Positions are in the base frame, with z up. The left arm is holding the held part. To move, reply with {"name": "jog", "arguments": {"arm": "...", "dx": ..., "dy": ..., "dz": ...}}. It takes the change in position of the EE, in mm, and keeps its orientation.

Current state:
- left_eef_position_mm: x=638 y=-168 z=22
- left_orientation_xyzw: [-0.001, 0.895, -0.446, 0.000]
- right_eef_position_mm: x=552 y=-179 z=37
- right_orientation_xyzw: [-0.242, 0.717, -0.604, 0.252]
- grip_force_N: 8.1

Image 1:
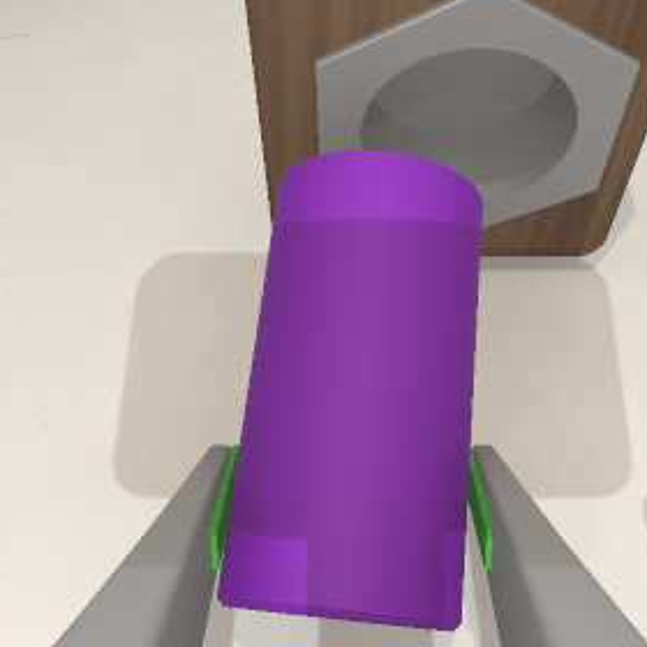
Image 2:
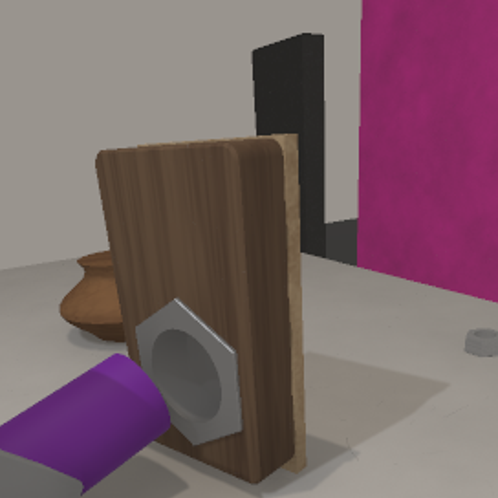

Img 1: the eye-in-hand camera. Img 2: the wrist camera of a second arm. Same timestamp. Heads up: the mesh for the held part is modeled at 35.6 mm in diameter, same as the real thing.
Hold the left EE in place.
{"name": "jog", "arguments": {"arm": "left", "dx": 0, "dy": 0, "dz": 0}}
